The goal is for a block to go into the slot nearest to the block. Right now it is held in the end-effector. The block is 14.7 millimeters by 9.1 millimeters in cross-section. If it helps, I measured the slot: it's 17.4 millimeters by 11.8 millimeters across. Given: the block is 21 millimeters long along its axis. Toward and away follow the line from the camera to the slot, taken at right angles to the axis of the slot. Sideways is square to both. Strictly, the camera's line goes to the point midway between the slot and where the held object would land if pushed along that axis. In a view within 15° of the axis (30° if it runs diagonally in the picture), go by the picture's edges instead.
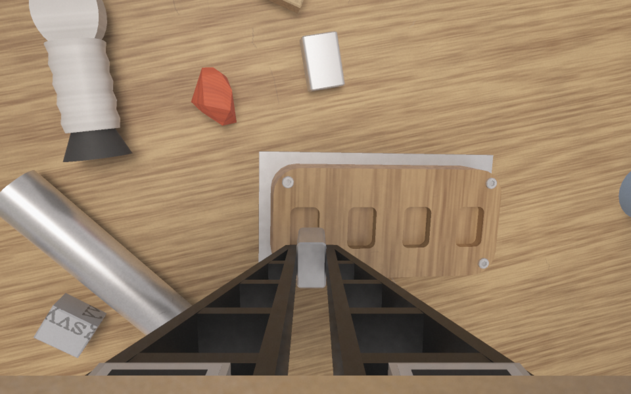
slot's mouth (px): x=304, y=228
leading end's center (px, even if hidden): x=311, y=247
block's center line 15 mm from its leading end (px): x=311, y=259
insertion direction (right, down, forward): [-0.15, -0.18, 0.97]
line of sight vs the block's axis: 15 deg
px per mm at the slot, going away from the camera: 2.4
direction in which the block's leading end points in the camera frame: [0.00, -0.17, 0.99]
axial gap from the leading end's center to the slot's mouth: 21.2 mm
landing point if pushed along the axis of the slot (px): x=303, y=232
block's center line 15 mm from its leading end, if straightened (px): x=318, y=260
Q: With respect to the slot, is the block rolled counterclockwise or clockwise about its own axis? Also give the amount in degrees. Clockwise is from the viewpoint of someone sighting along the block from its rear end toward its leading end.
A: 1 deg counterclockwise
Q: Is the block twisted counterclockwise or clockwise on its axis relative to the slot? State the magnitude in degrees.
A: 1 deg counterclockwise
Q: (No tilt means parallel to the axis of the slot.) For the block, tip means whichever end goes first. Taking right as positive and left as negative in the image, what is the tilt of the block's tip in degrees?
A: 7°
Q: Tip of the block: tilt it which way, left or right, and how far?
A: 7° to the left
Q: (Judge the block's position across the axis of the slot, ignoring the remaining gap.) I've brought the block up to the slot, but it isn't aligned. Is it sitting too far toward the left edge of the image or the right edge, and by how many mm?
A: The left edge, 1.2 mm
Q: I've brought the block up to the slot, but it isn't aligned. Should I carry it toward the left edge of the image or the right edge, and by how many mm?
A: The right edge, 1.2 mm
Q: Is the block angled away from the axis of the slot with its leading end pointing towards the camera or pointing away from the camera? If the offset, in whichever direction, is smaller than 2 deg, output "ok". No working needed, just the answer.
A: away
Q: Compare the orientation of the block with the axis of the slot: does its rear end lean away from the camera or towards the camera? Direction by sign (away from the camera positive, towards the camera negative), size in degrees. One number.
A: -5
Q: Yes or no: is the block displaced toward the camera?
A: No
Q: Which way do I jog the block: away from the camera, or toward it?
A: toward
